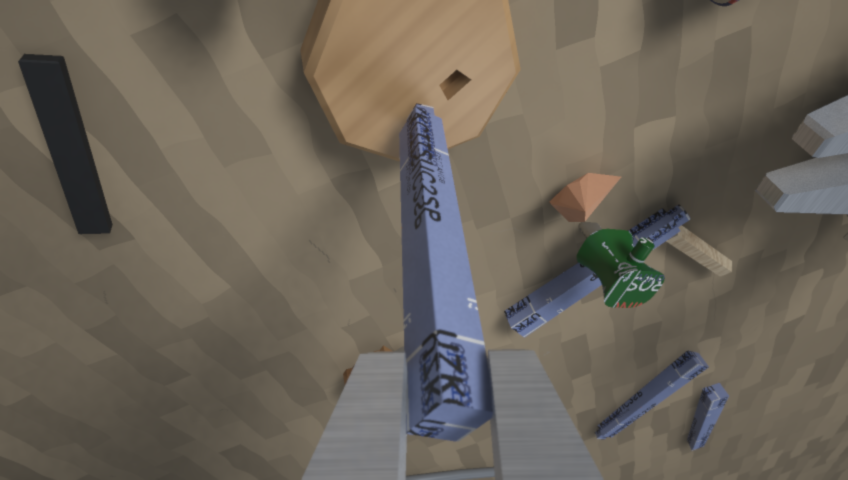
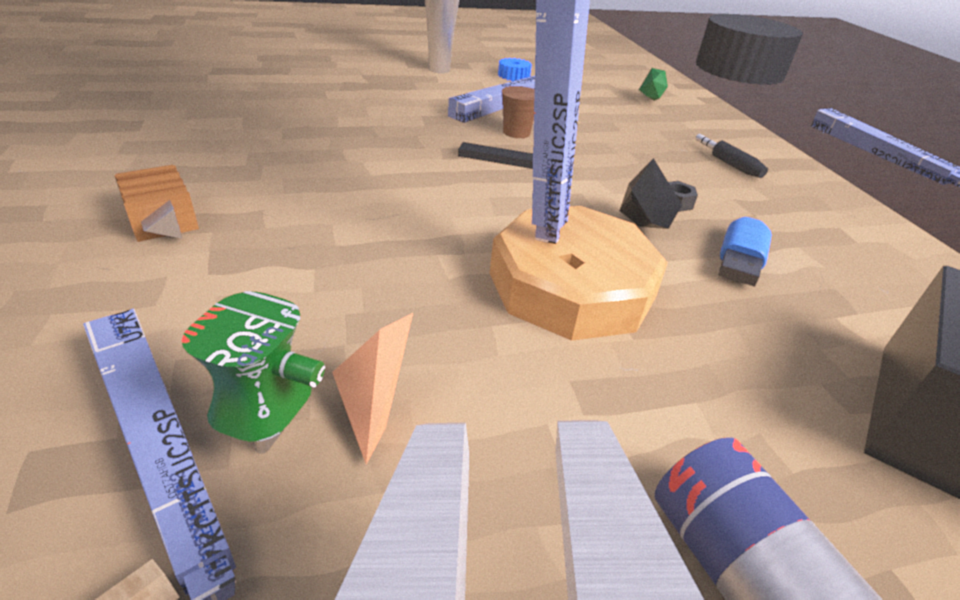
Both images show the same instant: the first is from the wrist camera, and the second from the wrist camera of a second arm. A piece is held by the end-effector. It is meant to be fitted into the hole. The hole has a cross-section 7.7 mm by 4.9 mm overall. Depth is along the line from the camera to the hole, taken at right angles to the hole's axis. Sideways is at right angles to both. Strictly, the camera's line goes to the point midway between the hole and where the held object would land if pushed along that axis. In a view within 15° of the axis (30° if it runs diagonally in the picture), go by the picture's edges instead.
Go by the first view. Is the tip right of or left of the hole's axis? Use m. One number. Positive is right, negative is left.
-0.011
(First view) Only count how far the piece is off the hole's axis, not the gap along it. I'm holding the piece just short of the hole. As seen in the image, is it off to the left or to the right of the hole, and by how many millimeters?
To the left, 11 mm
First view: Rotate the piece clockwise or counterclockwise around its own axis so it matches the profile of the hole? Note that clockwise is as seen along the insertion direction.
Clockwise
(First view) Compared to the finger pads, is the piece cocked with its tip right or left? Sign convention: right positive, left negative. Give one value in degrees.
-4
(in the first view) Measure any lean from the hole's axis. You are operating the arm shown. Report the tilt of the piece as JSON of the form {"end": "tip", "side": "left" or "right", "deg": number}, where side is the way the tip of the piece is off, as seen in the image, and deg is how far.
{"end": "tip", "side": "right", "deg": 11}
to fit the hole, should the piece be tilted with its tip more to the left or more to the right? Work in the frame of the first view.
left
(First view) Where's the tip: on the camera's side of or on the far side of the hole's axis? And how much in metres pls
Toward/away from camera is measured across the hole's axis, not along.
Far side, 0.002 m
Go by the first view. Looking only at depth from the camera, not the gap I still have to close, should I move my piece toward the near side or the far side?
Toward the near side.
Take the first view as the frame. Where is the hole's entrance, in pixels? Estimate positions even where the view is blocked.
(453, 83)
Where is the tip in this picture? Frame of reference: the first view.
(418, 113)
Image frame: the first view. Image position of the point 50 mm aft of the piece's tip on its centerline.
(434, 268)
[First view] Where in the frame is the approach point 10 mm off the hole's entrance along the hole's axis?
(465, 103)
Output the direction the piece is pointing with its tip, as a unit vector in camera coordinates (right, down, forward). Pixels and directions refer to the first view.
[-0.06, -0.74, 0.67]
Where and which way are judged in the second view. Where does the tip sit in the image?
(548, 239)
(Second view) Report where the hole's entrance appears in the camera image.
(572, 260)
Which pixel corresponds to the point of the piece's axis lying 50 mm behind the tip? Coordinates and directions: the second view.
(559, 62)
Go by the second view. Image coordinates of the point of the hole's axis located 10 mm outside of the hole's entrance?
(578, 231)
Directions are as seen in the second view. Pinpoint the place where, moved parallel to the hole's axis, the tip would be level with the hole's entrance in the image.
(548, 241)
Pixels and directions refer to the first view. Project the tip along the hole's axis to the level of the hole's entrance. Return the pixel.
(418, 112)
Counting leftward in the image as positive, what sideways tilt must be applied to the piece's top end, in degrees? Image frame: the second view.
-7°
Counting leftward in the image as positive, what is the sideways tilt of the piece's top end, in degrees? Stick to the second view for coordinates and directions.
7°
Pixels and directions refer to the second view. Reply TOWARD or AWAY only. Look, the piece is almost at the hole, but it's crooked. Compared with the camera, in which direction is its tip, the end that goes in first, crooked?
TOWARD
